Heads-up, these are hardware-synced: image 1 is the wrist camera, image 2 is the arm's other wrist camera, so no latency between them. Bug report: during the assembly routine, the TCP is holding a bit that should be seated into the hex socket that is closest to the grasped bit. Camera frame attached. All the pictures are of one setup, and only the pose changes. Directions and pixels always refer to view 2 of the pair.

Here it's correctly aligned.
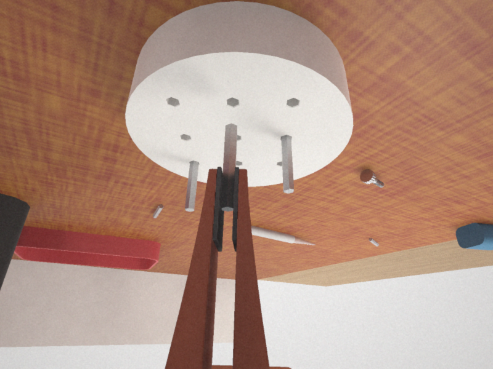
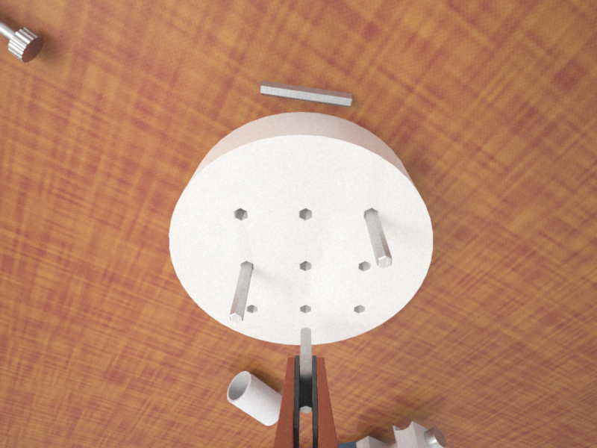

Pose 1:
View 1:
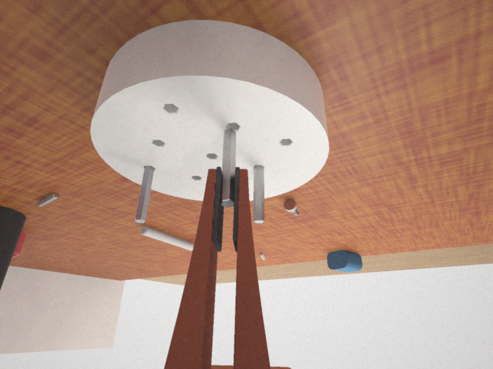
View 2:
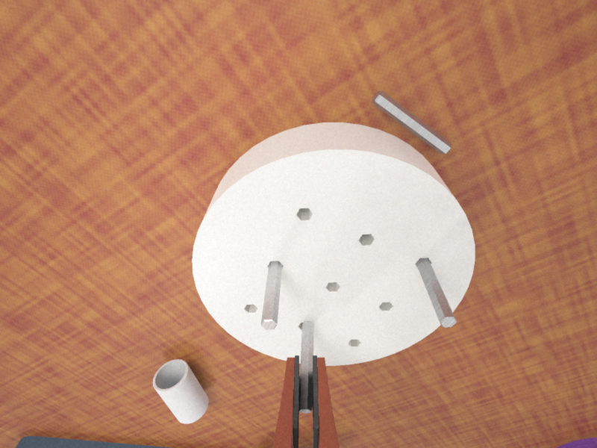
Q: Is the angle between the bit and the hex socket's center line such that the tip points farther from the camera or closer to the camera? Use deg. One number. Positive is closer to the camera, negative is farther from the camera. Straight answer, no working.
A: +11.6
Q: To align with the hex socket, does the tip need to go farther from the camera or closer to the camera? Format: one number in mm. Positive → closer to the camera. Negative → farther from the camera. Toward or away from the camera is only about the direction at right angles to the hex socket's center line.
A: -2.6
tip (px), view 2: (308, 323)
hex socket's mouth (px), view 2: (304, 327)
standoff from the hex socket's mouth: 0.6 mm
